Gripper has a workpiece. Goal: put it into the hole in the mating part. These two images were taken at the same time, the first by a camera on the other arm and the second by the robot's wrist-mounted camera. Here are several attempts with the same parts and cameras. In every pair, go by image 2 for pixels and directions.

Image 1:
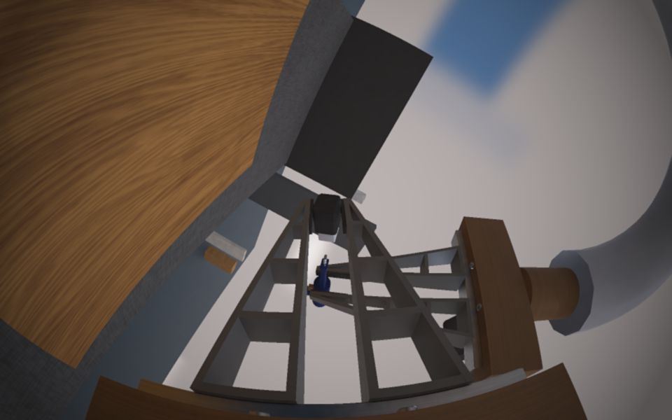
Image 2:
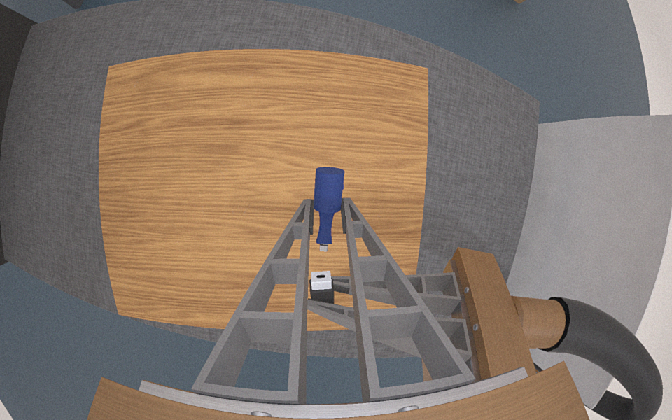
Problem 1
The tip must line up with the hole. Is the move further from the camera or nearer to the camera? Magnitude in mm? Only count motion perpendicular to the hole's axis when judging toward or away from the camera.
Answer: 2.8 mm nearer
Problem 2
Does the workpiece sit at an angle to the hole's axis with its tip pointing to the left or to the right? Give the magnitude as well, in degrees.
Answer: 6° left
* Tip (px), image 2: (323, 250)
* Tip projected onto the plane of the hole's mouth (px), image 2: (324, 273)

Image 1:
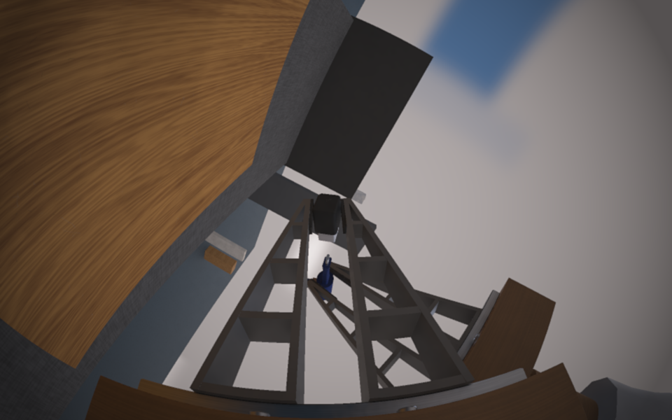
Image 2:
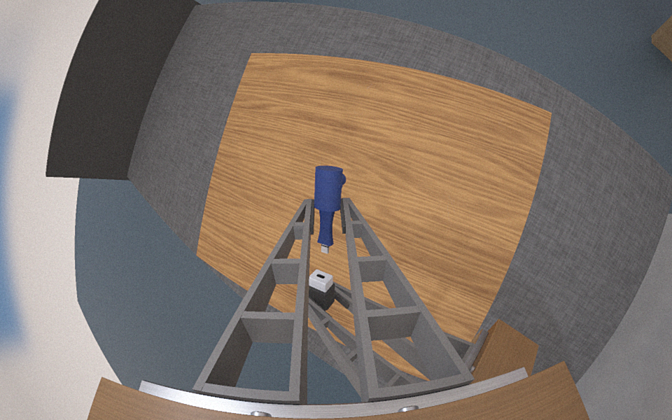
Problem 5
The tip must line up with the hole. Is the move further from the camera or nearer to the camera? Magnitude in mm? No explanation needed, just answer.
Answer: 0.2 mm further
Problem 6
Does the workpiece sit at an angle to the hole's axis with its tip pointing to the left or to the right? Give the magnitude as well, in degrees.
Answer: 2° left
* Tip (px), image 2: (325, 252)
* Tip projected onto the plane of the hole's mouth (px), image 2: (325, 276)

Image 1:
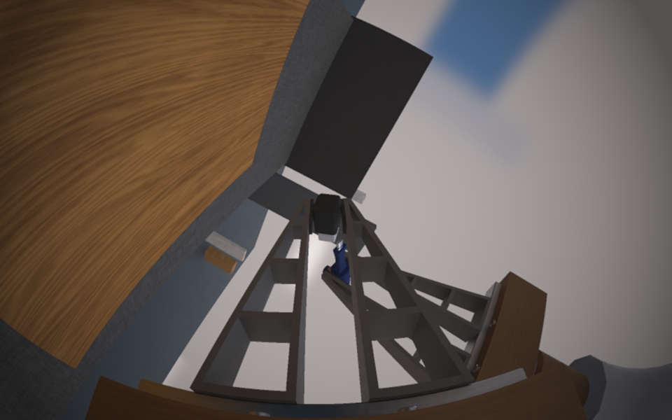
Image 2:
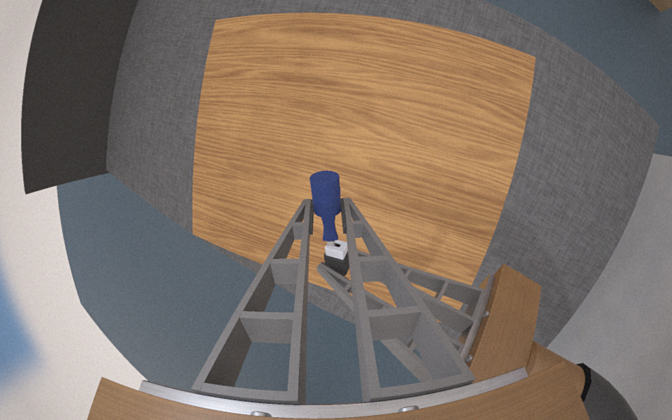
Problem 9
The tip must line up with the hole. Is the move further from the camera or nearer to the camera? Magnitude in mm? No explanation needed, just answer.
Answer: 5.0 mm further
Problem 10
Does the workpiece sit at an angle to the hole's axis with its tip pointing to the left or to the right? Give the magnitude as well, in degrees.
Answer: 0°
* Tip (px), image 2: (331, 244)
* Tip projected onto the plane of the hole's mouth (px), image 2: (331, 251)
